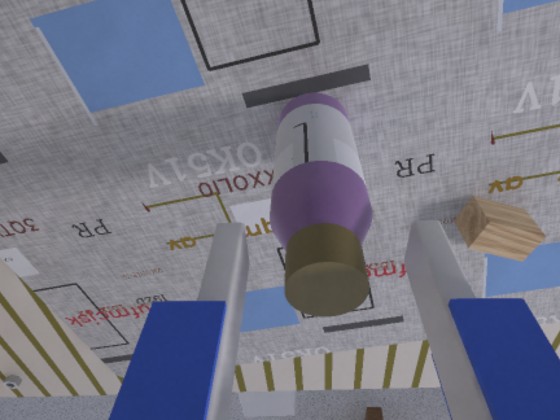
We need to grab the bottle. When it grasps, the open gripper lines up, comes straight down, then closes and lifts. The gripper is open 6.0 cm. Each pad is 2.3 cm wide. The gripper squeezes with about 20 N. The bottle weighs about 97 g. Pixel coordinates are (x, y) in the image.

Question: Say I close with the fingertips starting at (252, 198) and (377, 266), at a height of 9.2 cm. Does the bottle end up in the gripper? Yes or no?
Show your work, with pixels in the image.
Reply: Way in: clear.
The fingers overlap it by 2.4 cm from their tips.
Width at the pads: 3.0 cm
Once gripped, the pads press on it about 25° from head-on.
Weight: about 97 g
Center of mass: (317, 176), 0.1 cm horizontally from the middle of where it's gripped
The pads can hold that.
Answer: Yes
